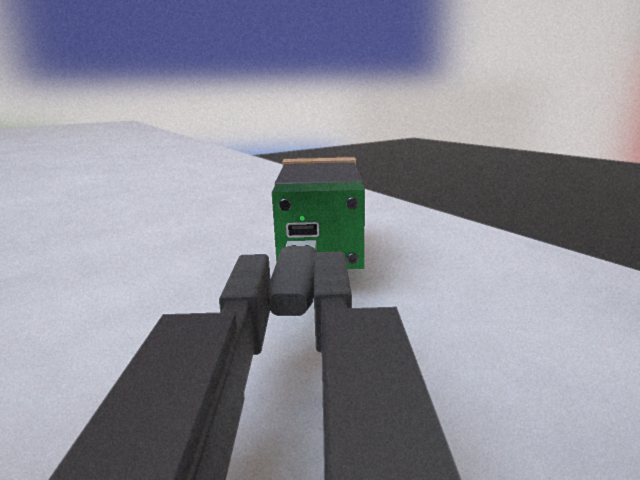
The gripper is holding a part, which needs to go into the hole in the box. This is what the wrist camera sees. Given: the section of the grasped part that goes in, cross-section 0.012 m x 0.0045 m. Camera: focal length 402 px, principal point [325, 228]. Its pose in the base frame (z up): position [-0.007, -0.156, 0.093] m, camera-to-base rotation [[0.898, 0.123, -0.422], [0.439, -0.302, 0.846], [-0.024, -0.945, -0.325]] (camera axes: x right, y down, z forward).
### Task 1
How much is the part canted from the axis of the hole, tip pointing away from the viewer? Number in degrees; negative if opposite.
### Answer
-1

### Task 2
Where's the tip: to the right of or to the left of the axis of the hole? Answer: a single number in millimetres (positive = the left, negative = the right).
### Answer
-0.6

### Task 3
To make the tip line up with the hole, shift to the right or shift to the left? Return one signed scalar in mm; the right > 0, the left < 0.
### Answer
-0.6

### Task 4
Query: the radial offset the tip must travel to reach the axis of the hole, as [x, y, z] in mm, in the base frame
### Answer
[-0.1, 0.0, 3.0]

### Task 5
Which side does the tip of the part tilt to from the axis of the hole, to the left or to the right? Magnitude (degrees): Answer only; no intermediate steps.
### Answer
2° right

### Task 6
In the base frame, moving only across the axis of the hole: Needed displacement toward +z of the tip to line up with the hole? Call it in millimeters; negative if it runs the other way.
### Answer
3.0

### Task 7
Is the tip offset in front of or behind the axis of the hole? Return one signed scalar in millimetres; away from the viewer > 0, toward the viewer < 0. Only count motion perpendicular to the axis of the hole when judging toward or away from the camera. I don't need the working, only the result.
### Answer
3.0
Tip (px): [302, 245]
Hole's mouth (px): [302, 229]
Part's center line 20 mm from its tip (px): [297, 266]
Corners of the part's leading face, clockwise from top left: [287, 240], [316, 240], [316, 250], [287, 250]
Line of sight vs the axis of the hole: 19°
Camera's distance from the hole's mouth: 17.6 cm
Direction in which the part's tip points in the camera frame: [0.03, -0.34, 0.94]
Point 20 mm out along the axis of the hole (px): [300, 246]
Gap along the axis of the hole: 11.1 mm
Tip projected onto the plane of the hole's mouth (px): [303, 236]
